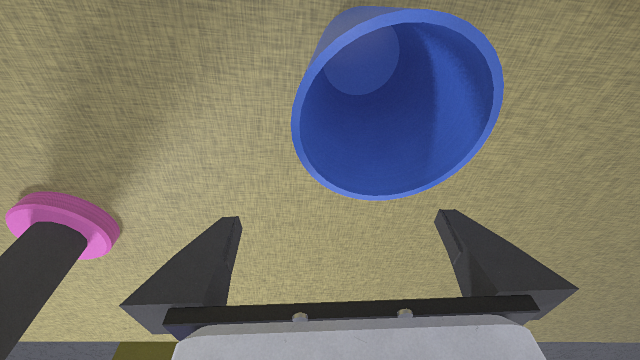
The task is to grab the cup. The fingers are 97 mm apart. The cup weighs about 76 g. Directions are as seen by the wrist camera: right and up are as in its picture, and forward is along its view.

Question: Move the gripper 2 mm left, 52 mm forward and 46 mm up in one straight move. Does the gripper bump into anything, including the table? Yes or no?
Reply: Yes

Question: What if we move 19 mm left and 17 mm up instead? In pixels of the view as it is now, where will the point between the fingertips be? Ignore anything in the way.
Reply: (300, 183)

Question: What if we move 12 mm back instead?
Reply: (340, 222)

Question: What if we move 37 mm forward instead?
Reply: (334, 210)

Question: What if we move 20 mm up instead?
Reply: (338, 178)
